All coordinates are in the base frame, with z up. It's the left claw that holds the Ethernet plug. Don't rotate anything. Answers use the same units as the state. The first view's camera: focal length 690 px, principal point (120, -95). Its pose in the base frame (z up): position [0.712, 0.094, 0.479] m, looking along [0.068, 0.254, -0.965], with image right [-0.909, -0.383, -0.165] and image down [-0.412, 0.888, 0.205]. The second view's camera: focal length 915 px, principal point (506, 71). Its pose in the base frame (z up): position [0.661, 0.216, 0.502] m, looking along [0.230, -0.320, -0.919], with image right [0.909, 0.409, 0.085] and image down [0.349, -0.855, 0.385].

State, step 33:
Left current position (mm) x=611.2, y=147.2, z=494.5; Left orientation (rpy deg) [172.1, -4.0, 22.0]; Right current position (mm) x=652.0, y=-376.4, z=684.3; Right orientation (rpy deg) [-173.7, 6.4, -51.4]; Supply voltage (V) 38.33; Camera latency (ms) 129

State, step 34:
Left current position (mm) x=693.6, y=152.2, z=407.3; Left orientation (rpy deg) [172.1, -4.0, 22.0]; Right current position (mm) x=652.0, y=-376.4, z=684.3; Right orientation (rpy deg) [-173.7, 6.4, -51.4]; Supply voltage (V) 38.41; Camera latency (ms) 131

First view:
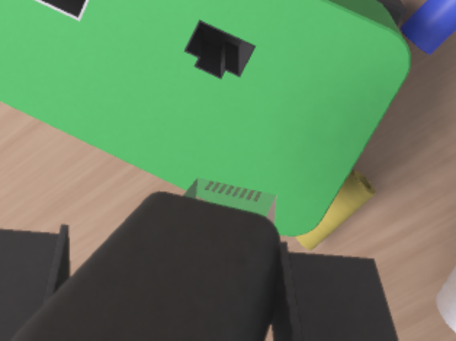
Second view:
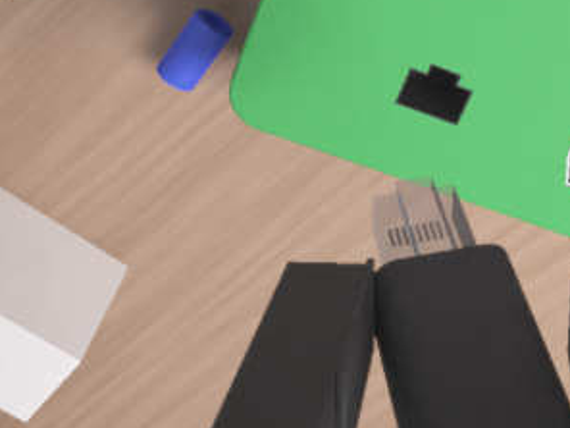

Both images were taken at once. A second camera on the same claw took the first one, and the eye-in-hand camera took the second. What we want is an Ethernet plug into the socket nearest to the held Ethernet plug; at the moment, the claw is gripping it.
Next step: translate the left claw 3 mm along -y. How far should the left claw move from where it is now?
x=0.0, y=-3.0, z=0.0

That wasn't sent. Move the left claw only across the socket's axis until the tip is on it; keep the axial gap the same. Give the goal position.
x=698.5, y=149.7, z=407.3

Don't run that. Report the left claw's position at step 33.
x=611.2, y=147.2, z=494.5
